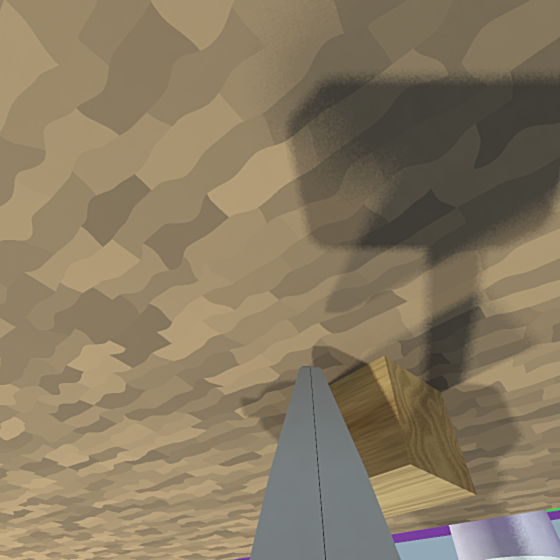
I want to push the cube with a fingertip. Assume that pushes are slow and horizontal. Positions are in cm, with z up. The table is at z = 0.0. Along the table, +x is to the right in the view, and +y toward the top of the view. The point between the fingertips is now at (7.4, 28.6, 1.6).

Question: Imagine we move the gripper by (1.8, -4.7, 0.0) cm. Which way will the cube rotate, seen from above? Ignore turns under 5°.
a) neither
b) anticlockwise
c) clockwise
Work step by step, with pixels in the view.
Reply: The push goes from (309, 369) to (346, 433).
In the view, it goes mostly down.
The center of mass is at (384, 439). Projected to the push's height, it's at (382, 427).
The push's line passes left of the center of mass.
Pushing down, left of the center of mass, turns it counterclockwise.
Answer: b

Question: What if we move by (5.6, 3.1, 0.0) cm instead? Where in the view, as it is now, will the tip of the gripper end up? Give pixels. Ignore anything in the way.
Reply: (515, 310)

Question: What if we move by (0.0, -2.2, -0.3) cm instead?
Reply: (306, 396)

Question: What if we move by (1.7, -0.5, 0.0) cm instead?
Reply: (357, 379)

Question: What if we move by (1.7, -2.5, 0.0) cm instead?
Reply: (350, 406)

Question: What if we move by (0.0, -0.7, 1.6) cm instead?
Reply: (310, 424)
